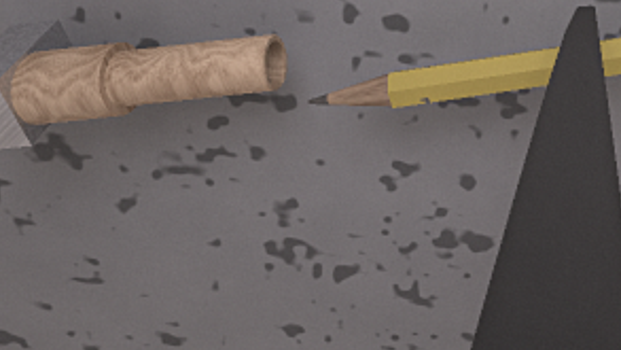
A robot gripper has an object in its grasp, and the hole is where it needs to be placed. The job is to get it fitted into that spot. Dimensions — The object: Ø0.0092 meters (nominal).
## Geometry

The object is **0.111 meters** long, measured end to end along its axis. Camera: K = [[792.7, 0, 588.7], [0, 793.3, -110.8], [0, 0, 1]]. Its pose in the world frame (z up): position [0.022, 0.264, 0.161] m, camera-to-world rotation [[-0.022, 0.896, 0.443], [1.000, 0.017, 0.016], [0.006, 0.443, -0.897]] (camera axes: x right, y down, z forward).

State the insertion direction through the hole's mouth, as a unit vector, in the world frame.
[0.15, -0.99, 0.00]
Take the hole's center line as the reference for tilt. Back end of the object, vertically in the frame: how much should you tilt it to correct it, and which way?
2°, down
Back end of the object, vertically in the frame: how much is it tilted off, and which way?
2°, up
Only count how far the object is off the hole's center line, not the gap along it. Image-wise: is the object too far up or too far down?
Too far down
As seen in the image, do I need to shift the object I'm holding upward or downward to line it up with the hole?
upward
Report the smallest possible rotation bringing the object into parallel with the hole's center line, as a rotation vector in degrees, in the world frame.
[1, 0, -2]
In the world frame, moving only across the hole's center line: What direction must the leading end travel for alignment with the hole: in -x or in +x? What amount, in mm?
12.2 mm -x
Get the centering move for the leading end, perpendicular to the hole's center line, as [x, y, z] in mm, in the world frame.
[-12.2, -1.8, -0.2]
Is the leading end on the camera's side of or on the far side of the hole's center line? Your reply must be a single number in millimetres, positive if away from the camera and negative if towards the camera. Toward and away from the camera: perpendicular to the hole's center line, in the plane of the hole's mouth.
7.4
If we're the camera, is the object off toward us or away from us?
away from us
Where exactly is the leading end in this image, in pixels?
[308, 102]
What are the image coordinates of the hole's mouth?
[276, 61]
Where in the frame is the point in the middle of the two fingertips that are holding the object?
[590, 48]
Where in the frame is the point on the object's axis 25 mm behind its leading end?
[411, 86]
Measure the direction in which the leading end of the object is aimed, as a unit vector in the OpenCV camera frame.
[-0.99, 0.16, 0.05]
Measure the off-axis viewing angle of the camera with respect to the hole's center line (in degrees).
65
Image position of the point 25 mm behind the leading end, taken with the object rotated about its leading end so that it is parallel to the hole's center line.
[412, 91]
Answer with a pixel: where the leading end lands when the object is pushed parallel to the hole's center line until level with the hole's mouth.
[291, 104]
